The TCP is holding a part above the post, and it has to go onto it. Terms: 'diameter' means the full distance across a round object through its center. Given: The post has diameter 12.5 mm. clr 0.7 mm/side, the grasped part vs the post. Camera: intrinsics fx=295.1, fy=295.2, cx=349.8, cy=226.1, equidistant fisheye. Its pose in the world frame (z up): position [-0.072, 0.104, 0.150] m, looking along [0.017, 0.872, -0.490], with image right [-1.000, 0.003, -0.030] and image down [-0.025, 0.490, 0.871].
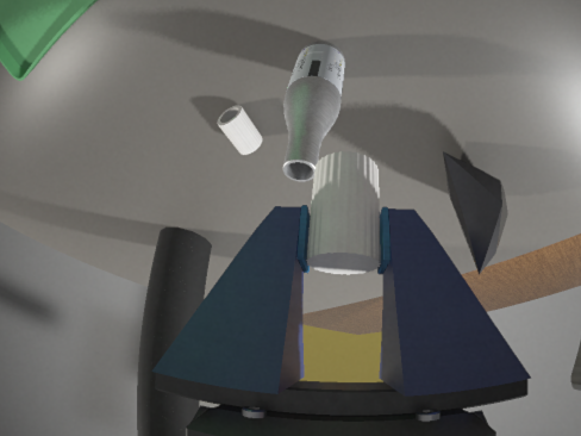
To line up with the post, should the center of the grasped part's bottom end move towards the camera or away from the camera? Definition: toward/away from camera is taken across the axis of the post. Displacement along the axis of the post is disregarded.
Away

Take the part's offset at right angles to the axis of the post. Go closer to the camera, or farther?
Farther.

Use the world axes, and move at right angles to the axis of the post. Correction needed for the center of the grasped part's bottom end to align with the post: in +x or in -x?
+x

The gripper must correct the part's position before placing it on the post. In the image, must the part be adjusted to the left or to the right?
To the left

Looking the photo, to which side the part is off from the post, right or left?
Right

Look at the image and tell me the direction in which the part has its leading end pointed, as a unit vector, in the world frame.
[0.01, -0.08, -1.00]

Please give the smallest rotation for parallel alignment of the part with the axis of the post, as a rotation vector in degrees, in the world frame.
[5, 0, 0]

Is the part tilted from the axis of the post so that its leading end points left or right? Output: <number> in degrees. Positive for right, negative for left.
-1

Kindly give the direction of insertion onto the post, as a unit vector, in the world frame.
[0.00, 0.00, -1.00]

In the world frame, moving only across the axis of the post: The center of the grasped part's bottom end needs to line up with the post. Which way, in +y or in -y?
+y

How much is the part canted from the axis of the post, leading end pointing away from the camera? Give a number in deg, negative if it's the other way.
-5
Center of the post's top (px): (299, 171)
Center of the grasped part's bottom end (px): (346, 171)
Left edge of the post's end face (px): (282, 169)
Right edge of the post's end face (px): (316, 173)
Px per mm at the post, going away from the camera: 1.7
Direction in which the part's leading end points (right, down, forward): [0.02, -0.91, 0.42]
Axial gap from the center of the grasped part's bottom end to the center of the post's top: 11.7 mm
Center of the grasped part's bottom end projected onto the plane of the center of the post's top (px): (348, 143)
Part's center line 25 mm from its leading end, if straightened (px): (342, 248)
